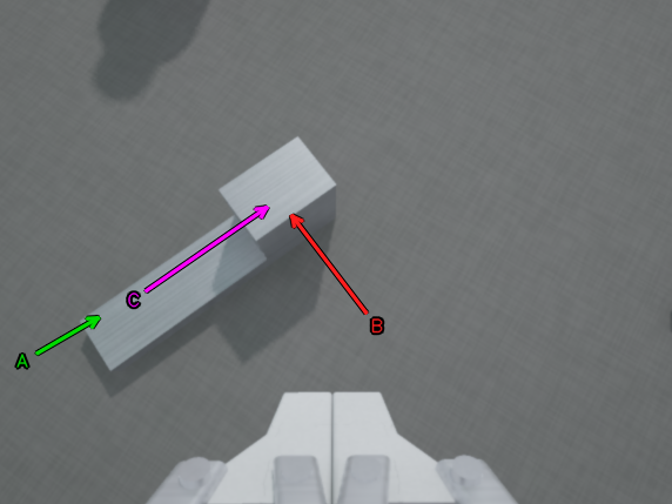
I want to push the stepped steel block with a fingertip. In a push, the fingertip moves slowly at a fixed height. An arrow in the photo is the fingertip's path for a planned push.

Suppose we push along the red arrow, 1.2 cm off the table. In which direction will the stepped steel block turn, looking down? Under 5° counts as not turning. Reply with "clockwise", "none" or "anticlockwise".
anticlockwise
